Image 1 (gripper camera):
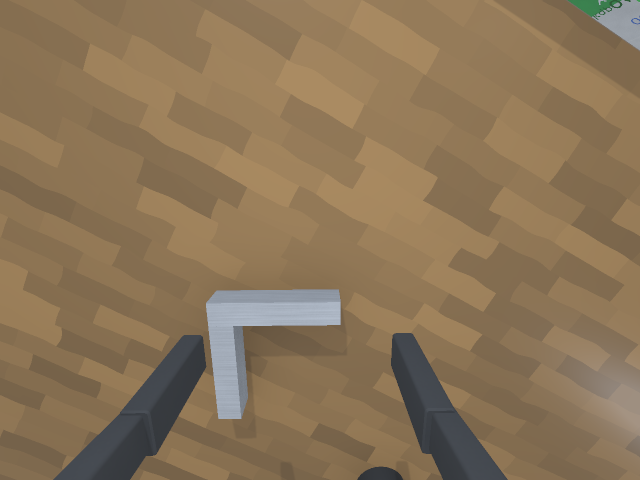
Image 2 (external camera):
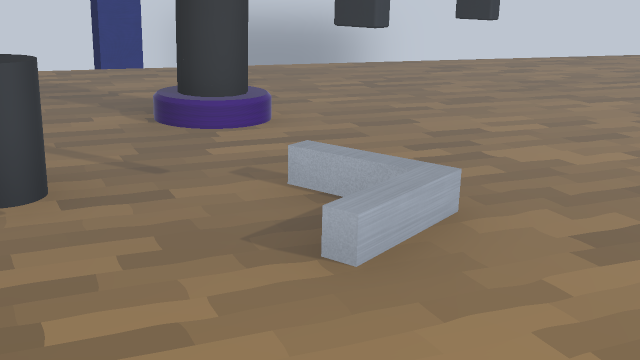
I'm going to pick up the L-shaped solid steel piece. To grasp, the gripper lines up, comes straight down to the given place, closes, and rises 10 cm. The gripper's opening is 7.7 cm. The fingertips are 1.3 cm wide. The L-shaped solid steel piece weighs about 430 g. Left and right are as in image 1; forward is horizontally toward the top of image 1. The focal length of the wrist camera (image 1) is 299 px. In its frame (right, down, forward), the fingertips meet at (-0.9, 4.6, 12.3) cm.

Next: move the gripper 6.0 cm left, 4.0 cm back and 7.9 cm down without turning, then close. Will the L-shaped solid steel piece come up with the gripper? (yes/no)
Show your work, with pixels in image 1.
Open fingertips: (166, 335) and (276, 334)
Their height above the table: 1.2 cm
Way in: clear.
The fingers overlap it by 0.9 cm from their tips.
Width at the pads: 1.6 cm
Once gripped, the pads press on it head-on.
Weight: about 430 g
Center of mass: (254, 334), 1.9 cm horizontally from the middle of where it's gripped
The pads can hold that.
Answer: yes

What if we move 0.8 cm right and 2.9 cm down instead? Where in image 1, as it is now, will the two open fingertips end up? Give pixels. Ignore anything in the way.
(241, 317) and (392, 315)

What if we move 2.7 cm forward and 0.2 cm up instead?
(196, 293) and (396, 291)

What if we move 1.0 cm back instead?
(207, 372) and (390, 370)

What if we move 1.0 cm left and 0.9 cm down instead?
(189, 339) and (363, 337)
